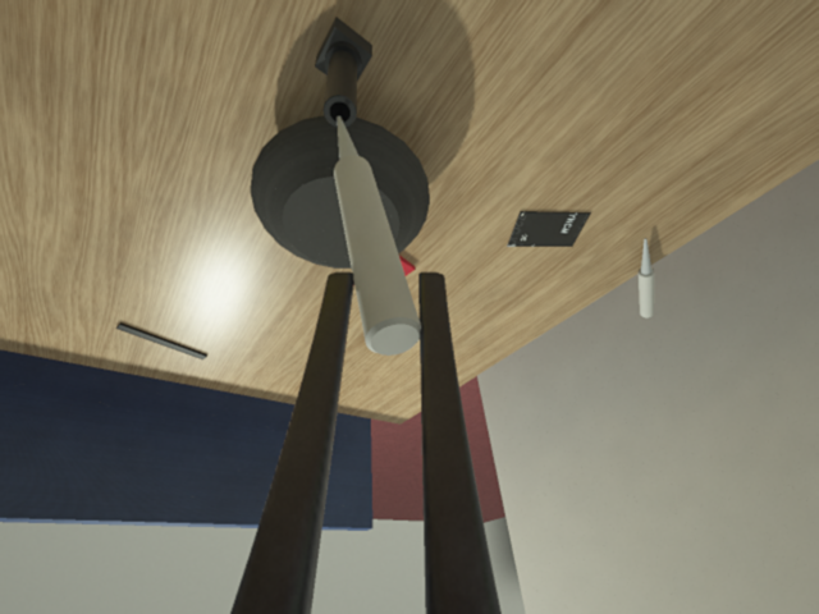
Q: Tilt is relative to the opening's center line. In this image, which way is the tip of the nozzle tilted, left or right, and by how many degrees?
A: Left, 7 degrees

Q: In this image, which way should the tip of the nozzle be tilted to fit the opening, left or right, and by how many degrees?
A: Right, 7 degrees

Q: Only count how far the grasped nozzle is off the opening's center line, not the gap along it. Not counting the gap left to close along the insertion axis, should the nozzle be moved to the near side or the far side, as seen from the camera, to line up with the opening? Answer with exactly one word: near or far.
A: near

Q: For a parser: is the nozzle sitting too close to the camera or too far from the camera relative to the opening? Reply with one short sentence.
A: It is too far from the camera.

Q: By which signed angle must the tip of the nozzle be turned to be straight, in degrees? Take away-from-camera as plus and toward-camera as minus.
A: -6°

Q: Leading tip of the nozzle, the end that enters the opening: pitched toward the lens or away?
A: Away
